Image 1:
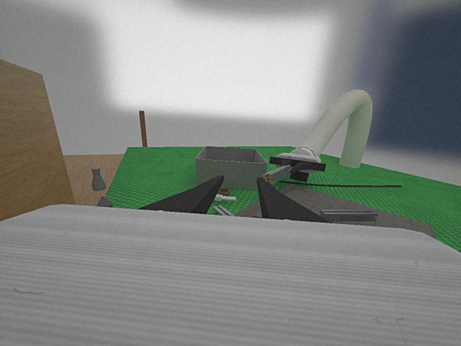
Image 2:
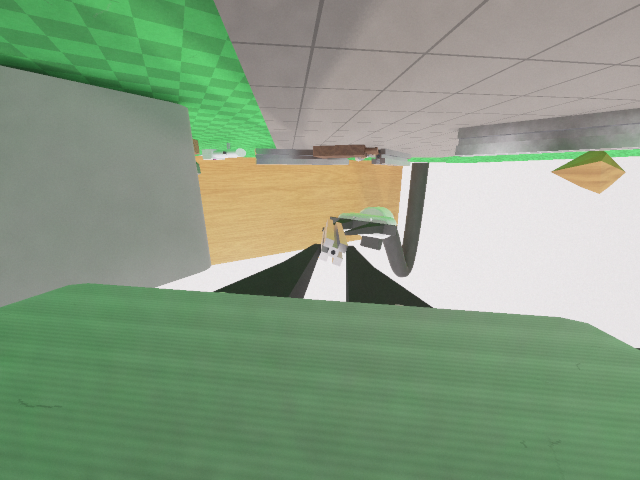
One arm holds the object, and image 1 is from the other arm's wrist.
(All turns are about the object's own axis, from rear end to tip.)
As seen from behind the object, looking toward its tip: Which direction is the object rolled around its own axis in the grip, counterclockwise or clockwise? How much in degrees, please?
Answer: clockwise, 18 degrees

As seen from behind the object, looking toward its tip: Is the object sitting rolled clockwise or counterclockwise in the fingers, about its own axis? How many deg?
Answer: clockwise, 18 degrees

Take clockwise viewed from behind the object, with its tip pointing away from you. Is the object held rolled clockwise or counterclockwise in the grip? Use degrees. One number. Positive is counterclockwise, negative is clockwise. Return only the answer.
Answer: -18

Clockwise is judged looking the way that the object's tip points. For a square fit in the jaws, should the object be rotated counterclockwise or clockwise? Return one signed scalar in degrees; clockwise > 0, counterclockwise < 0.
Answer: -18

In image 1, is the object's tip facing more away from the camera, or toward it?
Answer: toward
